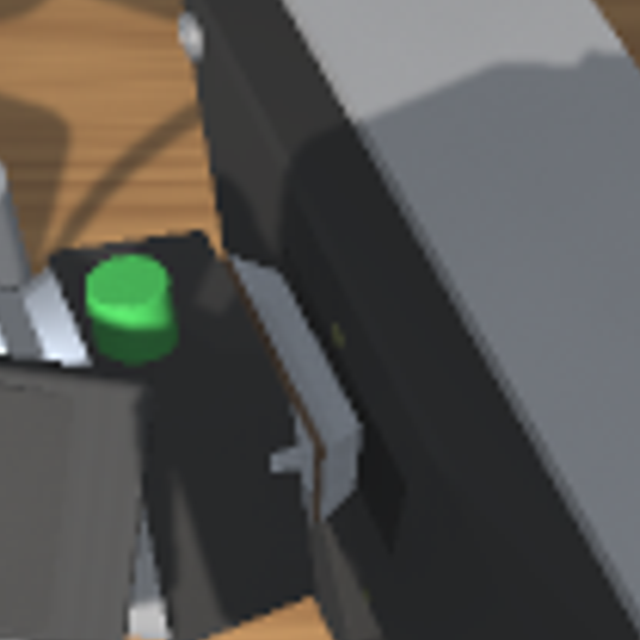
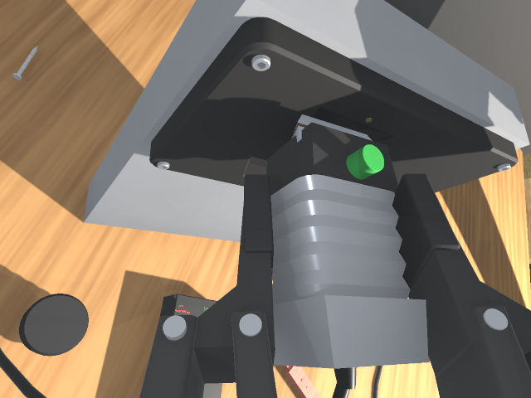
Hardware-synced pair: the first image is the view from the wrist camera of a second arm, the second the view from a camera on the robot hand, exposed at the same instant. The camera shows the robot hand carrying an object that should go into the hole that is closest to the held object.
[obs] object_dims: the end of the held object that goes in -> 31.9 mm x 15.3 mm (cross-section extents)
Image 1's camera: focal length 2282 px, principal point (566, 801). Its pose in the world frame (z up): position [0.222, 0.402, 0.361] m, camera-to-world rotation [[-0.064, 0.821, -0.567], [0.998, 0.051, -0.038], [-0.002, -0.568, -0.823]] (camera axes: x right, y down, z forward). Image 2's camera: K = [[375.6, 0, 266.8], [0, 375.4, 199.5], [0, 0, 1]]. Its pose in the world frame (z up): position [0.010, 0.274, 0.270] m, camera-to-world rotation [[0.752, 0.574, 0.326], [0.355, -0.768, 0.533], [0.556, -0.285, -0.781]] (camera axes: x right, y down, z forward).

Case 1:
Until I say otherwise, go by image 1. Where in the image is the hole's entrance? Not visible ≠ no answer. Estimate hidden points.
(348, 424)
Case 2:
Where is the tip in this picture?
(324, 395)
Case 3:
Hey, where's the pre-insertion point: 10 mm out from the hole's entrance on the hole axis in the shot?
(256, 452)
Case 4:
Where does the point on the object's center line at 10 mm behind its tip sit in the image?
(233, 420)
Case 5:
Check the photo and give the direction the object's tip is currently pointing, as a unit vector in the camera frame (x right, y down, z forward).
[0.93, -0.30, 0.24]
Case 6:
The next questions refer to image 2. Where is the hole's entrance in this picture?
(341, 135)
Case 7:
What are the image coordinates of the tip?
(324, 134)
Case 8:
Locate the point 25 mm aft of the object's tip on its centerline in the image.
(330, 203)
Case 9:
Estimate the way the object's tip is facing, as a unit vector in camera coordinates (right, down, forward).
[-0.02, -0.93, 0.36]
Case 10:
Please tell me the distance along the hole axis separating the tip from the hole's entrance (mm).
0.5
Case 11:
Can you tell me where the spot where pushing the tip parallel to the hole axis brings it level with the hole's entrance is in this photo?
(323, 132)
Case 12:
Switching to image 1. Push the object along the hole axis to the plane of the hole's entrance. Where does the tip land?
(329, 394)
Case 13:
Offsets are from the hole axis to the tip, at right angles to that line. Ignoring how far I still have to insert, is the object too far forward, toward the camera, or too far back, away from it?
It's too far back.
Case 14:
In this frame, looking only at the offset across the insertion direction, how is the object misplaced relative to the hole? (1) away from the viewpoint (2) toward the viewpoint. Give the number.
1
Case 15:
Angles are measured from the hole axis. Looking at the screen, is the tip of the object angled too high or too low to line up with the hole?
Too low
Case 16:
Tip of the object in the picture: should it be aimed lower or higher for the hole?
higher
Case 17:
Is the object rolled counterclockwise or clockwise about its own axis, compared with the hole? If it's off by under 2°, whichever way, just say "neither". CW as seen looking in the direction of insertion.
Counterclockwise
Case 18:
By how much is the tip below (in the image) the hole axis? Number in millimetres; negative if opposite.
-3.4
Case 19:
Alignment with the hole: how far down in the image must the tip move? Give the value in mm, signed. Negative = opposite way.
3.4
